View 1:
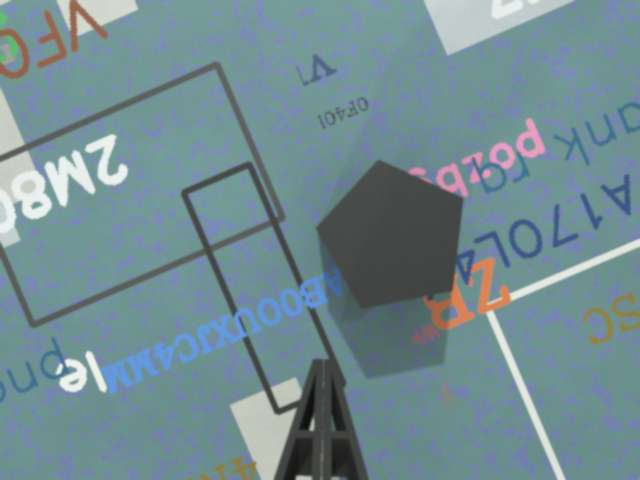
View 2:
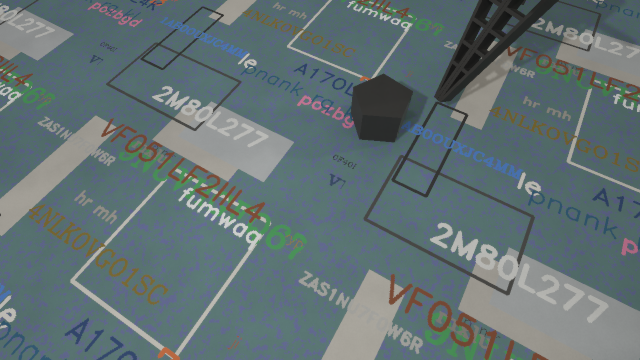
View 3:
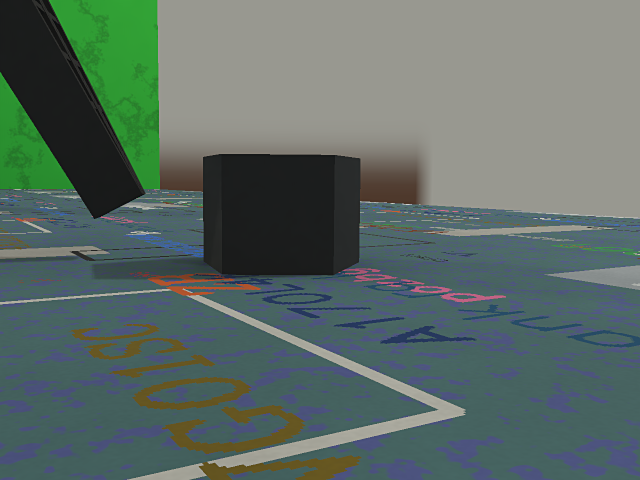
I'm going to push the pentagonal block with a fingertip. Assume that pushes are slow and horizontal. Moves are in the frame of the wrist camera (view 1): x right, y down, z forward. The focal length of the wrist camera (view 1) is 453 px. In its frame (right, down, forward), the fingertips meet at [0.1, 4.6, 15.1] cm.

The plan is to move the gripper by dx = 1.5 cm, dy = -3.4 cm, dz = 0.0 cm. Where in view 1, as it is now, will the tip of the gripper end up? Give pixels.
[368, 275]

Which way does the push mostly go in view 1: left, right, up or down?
up

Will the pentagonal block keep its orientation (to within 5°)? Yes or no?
Yes

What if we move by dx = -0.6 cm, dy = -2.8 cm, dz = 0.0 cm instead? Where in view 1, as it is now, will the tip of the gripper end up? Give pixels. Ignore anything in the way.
[305, 292]

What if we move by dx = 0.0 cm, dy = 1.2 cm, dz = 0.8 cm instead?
[323, 403]

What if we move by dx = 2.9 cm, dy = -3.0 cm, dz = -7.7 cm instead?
[506, 337]

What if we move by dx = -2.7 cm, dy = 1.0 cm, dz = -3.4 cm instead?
[221, 456]
